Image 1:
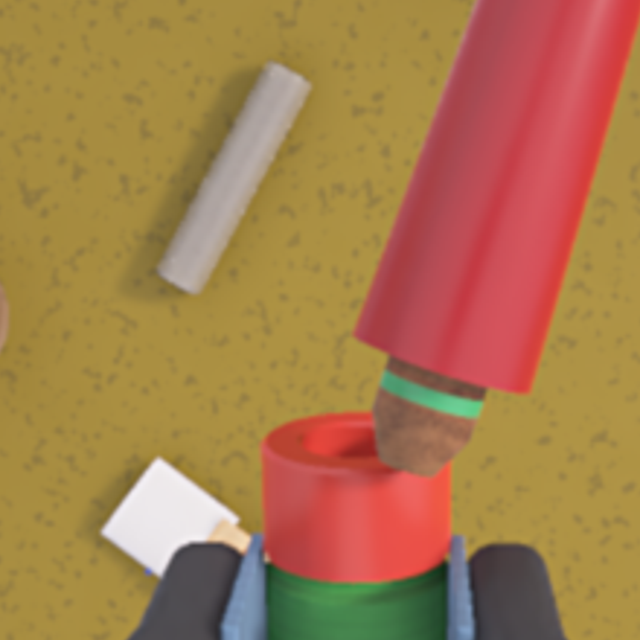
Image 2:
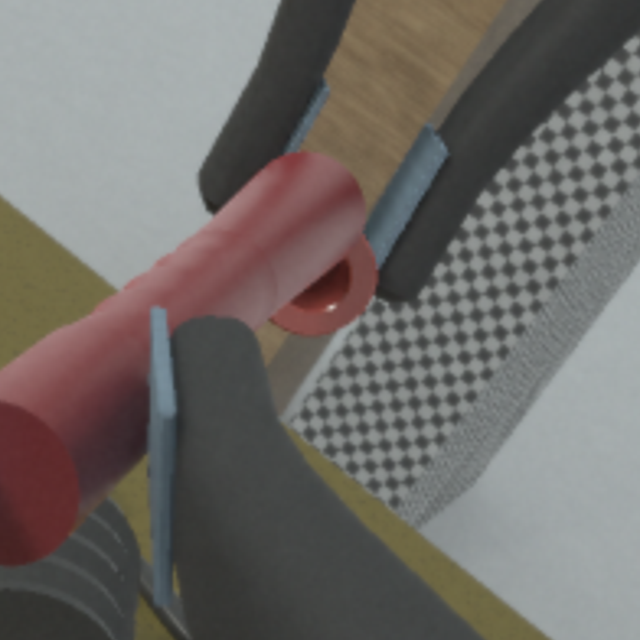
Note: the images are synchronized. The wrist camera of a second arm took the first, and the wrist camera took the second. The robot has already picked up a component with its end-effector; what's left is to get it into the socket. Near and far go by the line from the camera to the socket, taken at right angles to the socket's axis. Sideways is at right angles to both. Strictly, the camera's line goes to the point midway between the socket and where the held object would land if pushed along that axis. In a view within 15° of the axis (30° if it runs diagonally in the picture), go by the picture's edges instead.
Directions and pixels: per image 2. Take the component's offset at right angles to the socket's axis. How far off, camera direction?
9 mm too close to the camera.
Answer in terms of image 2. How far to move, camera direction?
9 mm away from the camera.
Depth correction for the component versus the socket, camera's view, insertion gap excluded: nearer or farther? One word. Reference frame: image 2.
farther
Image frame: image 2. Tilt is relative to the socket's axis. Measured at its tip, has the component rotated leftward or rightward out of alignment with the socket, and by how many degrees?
Rightward, 17.6°
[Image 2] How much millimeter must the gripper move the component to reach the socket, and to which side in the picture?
5 mm to the left
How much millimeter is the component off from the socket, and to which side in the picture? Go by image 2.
5 mm to the right
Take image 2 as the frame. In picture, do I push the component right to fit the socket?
No
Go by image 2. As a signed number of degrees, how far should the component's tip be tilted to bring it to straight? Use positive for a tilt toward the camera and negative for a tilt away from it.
+9.6°
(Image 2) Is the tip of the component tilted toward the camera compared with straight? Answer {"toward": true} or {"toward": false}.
{"toward": false}
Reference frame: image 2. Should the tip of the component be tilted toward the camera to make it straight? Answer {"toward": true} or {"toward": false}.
{"toward": true}
